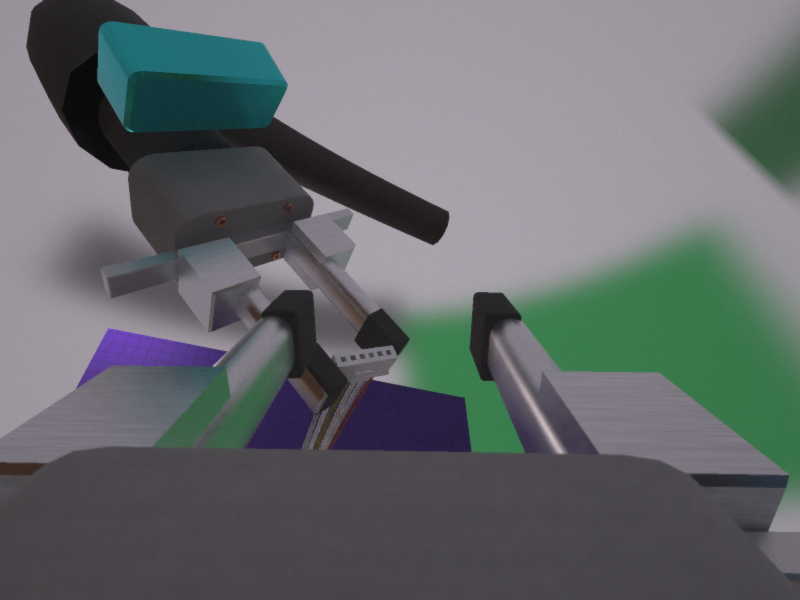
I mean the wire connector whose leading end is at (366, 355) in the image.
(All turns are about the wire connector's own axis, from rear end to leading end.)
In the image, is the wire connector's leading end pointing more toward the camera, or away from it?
toward
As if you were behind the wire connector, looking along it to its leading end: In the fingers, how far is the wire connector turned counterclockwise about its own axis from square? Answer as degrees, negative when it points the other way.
22.2
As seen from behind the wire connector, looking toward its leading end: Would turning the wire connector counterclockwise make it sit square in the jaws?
no
